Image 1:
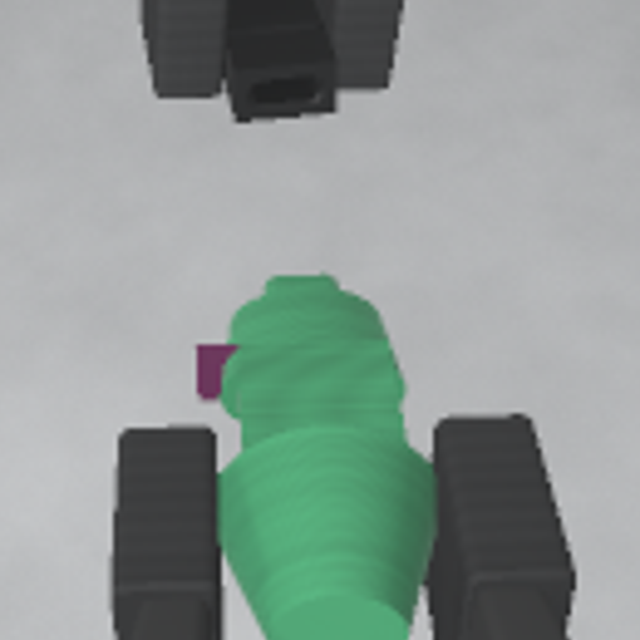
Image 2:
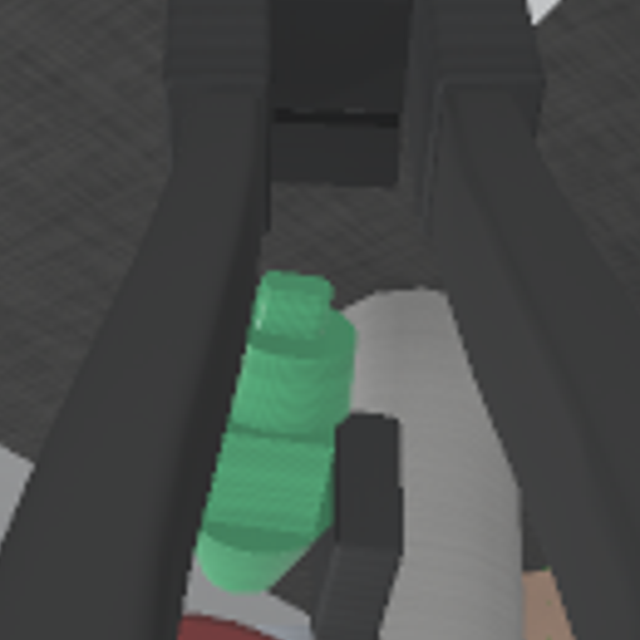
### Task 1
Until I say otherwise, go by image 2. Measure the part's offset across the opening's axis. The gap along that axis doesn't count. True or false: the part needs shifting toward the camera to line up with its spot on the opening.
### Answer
True

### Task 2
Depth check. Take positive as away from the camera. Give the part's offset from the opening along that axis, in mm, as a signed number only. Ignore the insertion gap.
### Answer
+7

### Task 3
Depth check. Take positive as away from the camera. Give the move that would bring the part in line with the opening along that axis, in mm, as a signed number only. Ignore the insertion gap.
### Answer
-7

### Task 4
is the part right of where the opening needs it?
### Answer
no

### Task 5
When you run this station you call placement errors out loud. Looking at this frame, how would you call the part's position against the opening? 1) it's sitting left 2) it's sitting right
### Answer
1

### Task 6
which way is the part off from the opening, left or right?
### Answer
left

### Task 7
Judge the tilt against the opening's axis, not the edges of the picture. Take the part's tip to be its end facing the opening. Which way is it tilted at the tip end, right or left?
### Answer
right

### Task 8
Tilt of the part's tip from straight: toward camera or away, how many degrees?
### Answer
Away, 4°

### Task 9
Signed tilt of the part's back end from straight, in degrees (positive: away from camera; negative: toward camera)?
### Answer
-4°
